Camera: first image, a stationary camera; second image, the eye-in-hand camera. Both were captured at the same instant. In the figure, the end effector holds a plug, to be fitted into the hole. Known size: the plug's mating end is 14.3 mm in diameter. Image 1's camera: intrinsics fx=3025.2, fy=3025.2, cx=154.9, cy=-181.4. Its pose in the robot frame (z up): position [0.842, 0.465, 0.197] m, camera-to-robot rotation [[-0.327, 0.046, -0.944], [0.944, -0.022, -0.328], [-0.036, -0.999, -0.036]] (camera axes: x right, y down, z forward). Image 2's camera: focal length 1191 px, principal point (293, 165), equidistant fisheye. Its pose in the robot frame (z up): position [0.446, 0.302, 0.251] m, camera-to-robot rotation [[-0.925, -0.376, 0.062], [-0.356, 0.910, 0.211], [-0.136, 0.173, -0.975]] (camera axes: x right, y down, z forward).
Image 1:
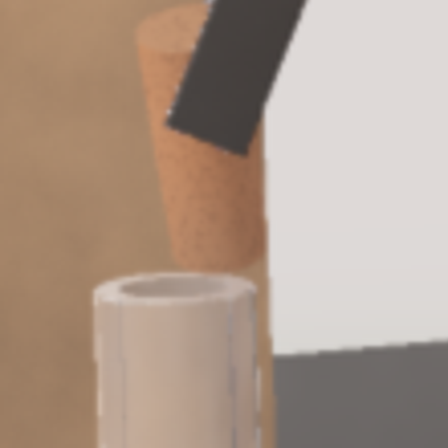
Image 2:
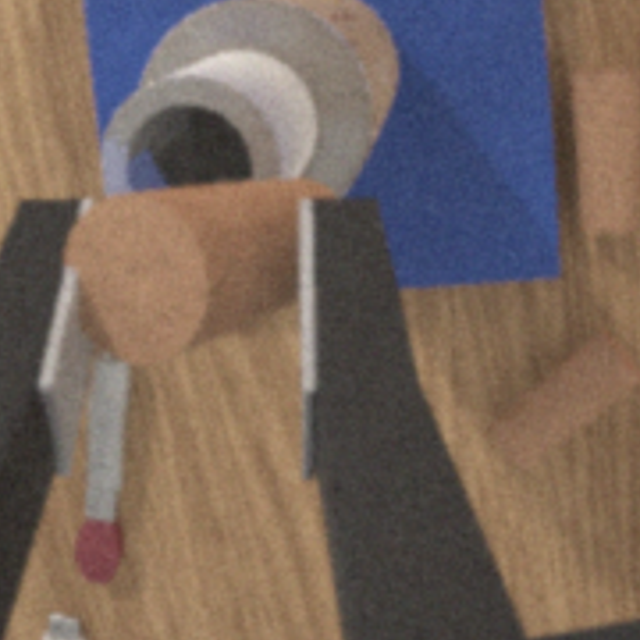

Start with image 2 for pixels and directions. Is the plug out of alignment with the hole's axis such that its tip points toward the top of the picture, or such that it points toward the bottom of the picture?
Down
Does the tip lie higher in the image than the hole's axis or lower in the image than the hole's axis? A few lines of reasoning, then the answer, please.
Tip at (300, 236), hole at (188, 168)
Gap along the axis ≈ 2.3 mm
Pushed straight in, it lands at (303, 231)
Its miss has a component of 59.9 px toward the bottom of the picture
Scale that way ≈ 8.63 px/mm
Offset = 59.9 / 8.63 = 6.9 mm
So: Lower
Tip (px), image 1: (220, 250)
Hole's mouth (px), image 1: (174, 287)
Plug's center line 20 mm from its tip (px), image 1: (203, 119)
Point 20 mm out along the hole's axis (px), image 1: (168, 137)
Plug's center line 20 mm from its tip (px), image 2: (210, 259)
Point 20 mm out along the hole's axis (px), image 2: (143, 204)
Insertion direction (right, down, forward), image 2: [0.14, -0.17, 0.98]
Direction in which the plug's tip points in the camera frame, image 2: [0.44, -0.06, 0.90]
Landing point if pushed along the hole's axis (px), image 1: (221, 266)
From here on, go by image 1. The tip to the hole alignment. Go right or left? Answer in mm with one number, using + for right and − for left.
-6.4
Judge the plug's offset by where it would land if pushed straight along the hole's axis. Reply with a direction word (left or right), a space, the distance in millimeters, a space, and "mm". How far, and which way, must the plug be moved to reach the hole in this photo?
left 6.4 mm
